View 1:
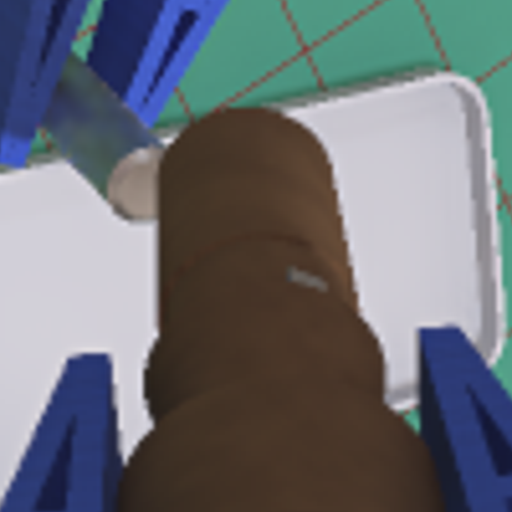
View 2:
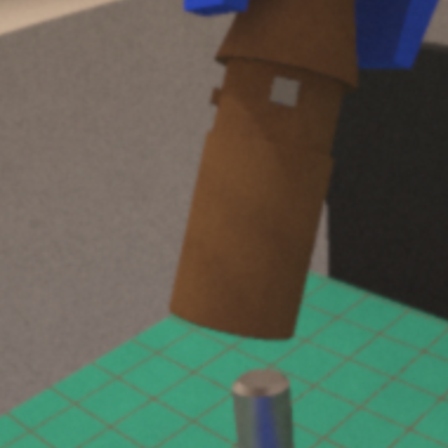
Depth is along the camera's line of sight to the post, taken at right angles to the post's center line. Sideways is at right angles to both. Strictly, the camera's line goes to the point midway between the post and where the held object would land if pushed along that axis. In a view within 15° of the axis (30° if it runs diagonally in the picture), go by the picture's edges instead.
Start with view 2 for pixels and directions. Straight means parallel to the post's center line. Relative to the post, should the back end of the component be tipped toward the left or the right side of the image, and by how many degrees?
Toward the left side, 18 degrees

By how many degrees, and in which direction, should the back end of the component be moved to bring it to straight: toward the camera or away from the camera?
12°, toward the camera

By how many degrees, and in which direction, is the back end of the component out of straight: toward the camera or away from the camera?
12°, away from the camera

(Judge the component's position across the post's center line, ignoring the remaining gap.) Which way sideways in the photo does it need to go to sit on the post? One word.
right

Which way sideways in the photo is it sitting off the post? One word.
left

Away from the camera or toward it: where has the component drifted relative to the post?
Toward it
